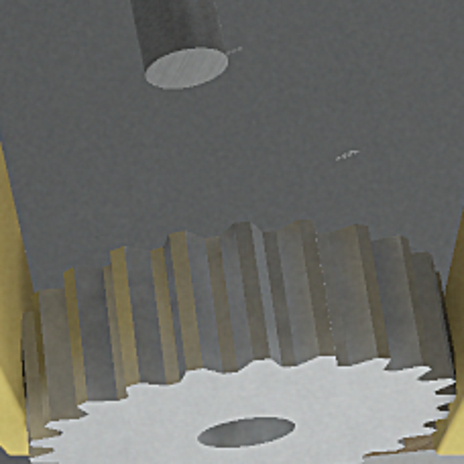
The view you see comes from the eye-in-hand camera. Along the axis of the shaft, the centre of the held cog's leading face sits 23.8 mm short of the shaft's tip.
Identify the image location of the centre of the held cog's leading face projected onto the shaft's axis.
(236, 302)
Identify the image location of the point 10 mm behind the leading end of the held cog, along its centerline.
(243, 413)
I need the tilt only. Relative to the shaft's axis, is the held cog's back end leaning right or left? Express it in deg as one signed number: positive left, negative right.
4
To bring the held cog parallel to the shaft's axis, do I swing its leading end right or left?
left
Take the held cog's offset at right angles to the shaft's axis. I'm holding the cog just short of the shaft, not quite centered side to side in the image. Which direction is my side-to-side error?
Leftward.
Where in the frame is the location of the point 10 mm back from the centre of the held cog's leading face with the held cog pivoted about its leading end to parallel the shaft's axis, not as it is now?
(251, 413)
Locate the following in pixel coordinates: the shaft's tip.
(186, 68)
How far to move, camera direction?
2 mm toward the camera.
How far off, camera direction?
2 mm too far from the camera.
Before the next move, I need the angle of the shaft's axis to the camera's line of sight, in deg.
64 degrees
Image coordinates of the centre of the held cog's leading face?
(229, 311)
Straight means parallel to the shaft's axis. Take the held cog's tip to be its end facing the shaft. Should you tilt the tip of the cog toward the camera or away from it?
toward
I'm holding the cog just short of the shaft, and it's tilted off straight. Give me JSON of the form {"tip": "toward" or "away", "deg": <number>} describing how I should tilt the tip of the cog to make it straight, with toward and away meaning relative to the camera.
{"tip": "toward", "deg": 4}
